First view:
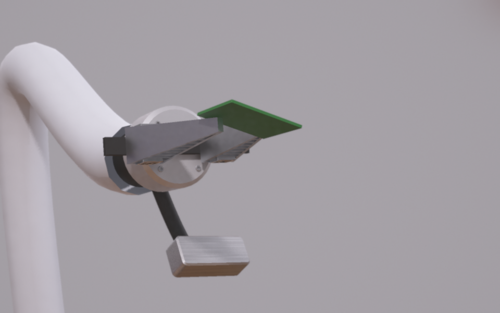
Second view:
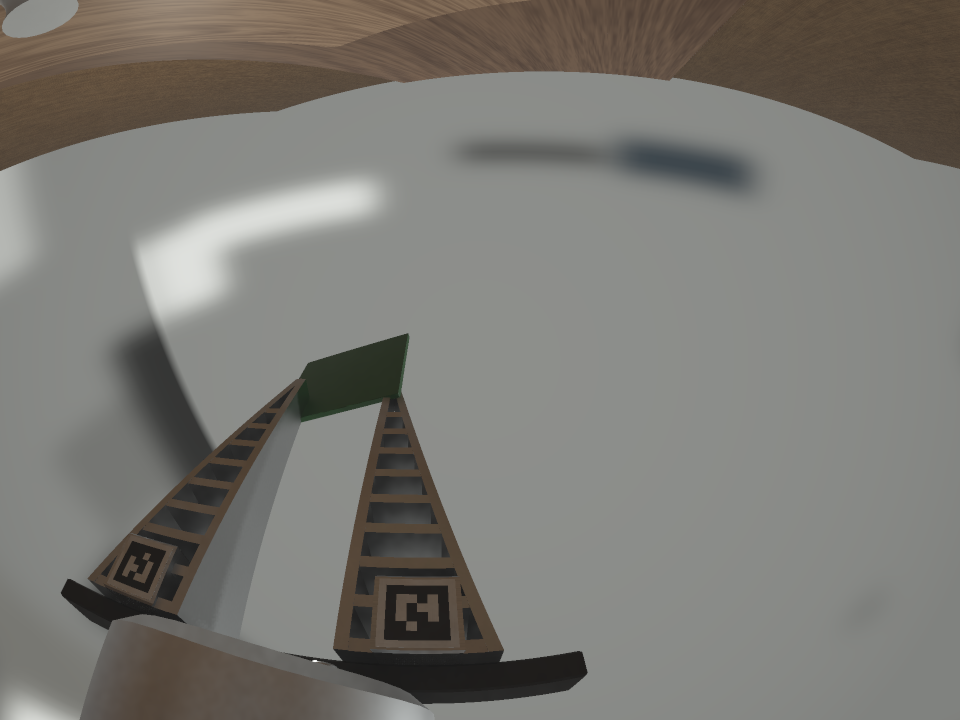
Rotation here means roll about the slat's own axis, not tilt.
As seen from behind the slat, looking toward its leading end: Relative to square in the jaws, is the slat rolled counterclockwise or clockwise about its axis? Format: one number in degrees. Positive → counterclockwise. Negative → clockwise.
17.7
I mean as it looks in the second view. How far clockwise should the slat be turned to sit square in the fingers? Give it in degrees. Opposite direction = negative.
17.7
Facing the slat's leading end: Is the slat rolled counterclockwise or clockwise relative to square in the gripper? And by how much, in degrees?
Clockwise, 17.7°
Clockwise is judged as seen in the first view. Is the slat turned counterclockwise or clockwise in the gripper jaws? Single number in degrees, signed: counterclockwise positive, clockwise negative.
-17.7
